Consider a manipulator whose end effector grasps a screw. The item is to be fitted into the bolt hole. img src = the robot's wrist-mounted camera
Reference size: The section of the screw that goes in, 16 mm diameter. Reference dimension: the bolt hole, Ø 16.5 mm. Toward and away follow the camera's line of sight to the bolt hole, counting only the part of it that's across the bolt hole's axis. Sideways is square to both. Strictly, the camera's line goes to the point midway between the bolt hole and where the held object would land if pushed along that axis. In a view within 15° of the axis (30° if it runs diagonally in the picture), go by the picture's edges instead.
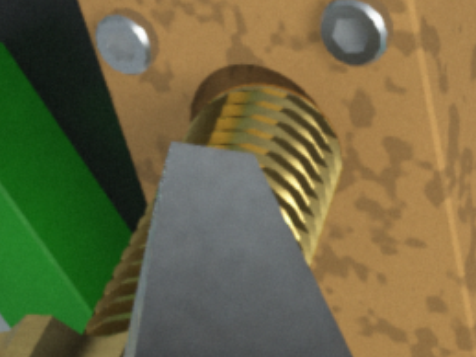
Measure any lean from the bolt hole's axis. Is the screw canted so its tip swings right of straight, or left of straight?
Left

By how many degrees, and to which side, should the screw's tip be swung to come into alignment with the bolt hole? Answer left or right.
10 degrees, right

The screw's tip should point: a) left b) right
b

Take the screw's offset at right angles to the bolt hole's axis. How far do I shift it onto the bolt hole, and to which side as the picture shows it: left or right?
1.4 mm to the left

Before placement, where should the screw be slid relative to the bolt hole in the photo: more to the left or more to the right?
It should be slid more to the left.

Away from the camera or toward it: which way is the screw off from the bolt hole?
toward

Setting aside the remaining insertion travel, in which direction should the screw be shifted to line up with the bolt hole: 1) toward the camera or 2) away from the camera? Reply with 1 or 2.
2

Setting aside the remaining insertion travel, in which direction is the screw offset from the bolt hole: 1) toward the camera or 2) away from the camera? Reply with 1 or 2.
1

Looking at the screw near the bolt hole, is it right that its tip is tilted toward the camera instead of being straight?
No
